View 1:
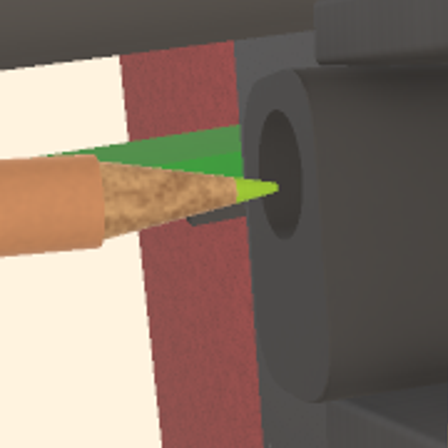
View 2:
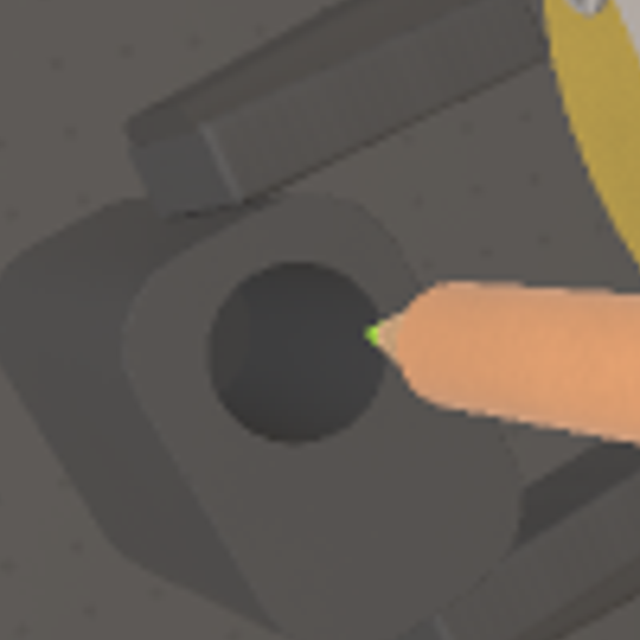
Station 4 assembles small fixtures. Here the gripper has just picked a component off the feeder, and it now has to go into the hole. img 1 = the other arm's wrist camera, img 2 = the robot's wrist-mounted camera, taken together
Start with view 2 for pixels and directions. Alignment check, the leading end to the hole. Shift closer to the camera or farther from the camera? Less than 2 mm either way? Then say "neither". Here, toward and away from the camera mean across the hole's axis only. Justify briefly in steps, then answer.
View 2: leading end at (373, 333), hole at (298, 352)
View 1: leading end at (275, 187), hole at (279, 174)
Let g be the gap along the axis, d the offset away from view 2's camera, and s the offset downward in view 2
s ≈ -2.0 mm
In view 2 it looks 4.7 mm out along the axis: 0.3 g + 0.95 d + 0.02 s = 4.7
In view 1 it looks 0.4 mm out along the axis: 0.94 g - 0.26 d + 0.21 s = 0.4
Solving: g = 2.1 mm, d = 4.3 mm
So: Closer
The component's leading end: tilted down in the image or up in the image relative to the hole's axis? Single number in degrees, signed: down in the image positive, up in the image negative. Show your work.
Leading end at (373, 333)
30 mm back along its center line: (542, 355)
If it were straight, that would be at (542, 355)
The difference has a component of 0.0 px down in the image
At about 16.97 px/mm, that's 0.0 / 16.97 = 0.0 mm
Its rear end leans asin(0.0 / 30) = 0° that way
So: 0
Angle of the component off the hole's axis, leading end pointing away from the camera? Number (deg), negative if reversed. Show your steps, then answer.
Leading end at (373, 333)
30 mm back along its center line: (542, 355)
If it were straight, that would be at (542, 355)
The difference has a component of 0.0 px farther from the camera
At about 15.84 px/mm, that's 0.0 / 15.84 = 0.0 mm
Its rear end leans asin(0.0 / 30) = 0° that way
So: 0
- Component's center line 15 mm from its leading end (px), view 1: (110, 199)
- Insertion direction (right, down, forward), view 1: [0.93, -0.06, 0.35]
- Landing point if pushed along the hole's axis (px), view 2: (363, 332)
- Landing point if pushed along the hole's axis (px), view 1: (296, 185)
